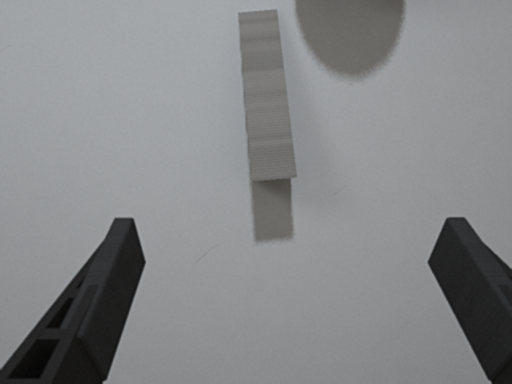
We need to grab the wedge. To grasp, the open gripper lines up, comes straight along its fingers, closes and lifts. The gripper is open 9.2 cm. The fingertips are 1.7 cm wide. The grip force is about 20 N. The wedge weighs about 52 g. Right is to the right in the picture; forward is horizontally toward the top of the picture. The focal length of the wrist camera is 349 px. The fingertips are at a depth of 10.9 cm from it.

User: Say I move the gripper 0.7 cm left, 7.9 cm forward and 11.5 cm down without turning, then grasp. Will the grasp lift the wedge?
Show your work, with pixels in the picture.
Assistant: Open fingertips: (188, 86) and (332, 86)
Their height above the table: 1.5 cm
Way in: clear.
The fingers overlap it by 1.7 cm from their tips.
Width at the pads: 2.7 cm
Once gripped, the pads press on it head-on.
Weight: about 52 g
Center of mass: (267, 117)
The pads can hold that.
Answer: Yes

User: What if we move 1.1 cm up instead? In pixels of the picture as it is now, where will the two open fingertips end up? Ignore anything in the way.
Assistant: (127, 247) and (455, 247)

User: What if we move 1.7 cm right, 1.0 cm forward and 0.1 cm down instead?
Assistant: (196, 208) and (488, 208)
